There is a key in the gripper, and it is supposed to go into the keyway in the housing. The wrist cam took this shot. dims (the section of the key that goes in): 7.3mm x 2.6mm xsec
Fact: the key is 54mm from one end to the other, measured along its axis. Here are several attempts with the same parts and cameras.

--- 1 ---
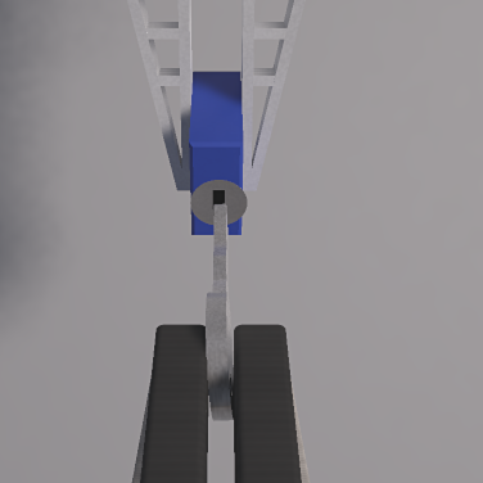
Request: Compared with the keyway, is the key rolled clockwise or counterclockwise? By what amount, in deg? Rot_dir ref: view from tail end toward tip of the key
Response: Counterclockwise, 4°

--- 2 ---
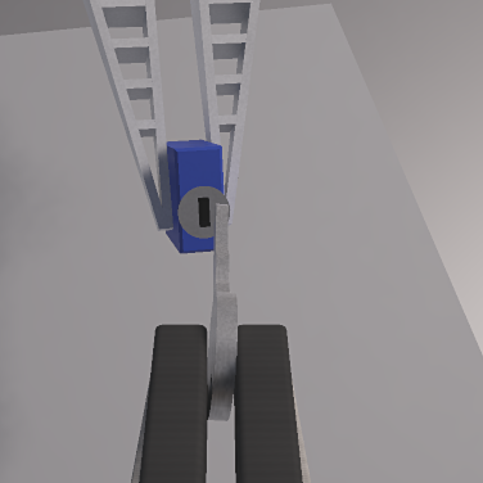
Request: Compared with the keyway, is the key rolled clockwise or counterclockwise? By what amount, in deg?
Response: Clockwise, 5°

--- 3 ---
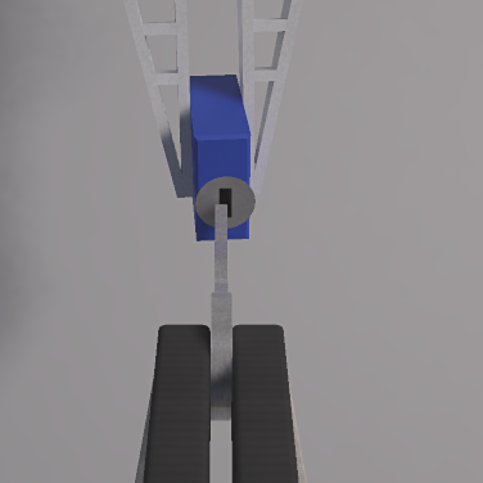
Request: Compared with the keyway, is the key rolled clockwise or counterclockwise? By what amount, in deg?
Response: Clockwise, 1°

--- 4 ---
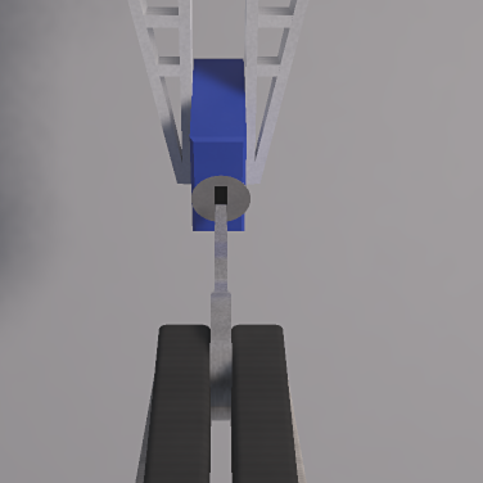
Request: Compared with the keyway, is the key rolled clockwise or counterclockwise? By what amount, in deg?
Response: 0°

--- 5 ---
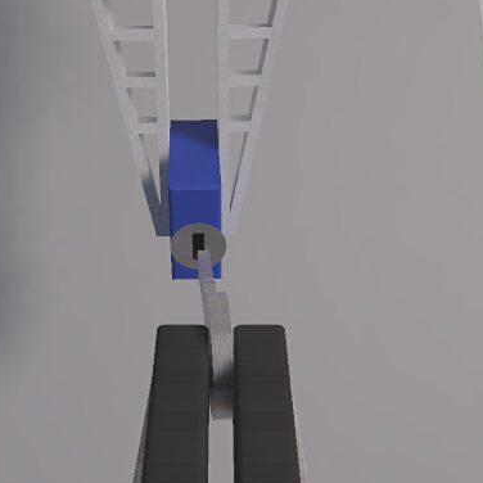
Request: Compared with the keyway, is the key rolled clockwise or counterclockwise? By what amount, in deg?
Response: 0°

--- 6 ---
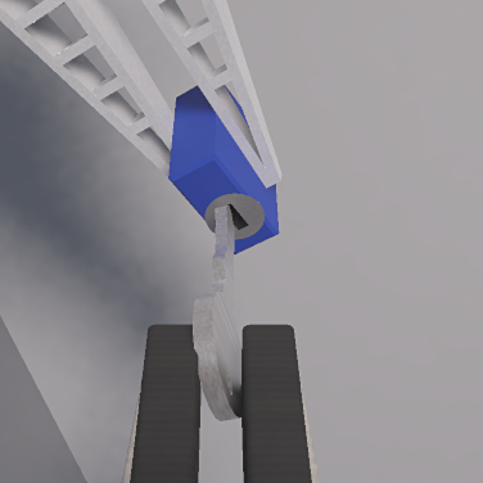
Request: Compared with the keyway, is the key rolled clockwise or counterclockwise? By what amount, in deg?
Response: Clockwise, 17°

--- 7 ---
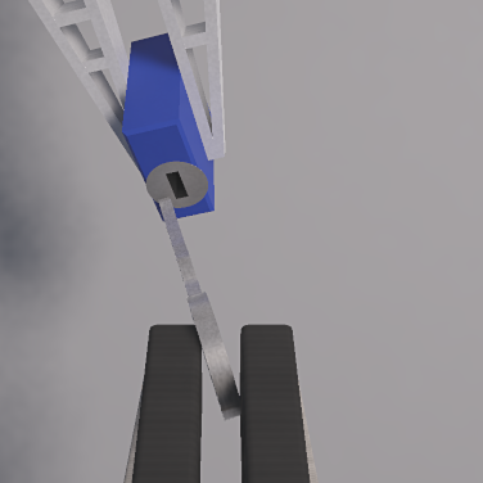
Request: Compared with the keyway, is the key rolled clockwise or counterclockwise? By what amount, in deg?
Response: Clockwise, 6°

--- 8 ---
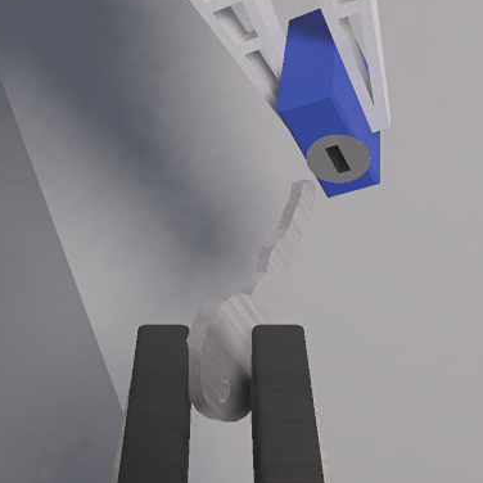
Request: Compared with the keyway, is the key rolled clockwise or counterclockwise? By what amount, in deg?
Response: Clockwise, 3°
